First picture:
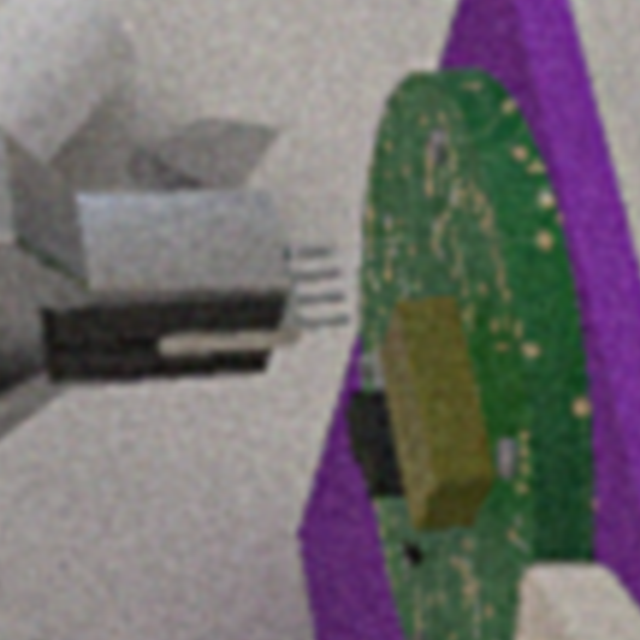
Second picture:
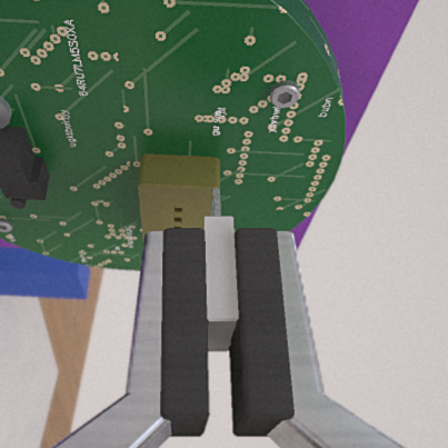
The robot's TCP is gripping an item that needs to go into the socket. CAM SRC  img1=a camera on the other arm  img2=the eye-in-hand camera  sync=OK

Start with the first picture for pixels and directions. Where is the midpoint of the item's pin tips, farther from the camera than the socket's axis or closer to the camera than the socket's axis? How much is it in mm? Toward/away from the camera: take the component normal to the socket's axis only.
Farther, 1.6 mm
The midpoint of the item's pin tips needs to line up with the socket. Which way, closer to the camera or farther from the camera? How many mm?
Closer, 1.6 mm
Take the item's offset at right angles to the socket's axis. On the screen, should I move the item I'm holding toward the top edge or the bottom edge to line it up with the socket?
bottom
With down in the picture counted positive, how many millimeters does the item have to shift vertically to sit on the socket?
17.1 mm
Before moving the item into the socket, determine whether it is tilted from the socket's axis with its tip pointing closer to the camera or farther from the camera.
Farther
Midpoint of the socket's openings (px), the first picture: (405, 415)
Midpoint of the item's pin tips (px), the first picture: (341, 285)
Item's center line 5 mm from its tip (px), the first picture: (303, 286)
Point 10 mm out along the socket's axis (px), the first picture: (326, 420)
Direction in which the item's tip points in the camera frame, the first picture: [1.00, -0.04, 0.06]
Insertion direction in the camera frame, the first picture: [1.00, -0.07, 0.02]
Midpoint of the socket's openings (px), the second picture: (177, 224)
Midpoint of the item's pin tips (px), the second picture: (214, 208)
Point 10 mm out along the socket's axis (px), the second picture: (175, 266)
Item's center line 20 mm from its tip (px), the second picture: (218, 313)
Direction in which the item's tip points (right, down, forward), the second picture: [0.00, -0.91, 0.41]
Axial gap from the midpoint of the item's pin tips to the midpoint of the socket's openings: 6.4 mm
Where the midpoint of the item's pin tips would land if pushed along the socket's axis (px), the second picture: (214, 178)
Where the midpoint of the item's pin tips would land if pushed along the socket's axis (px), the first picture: (391, 281)
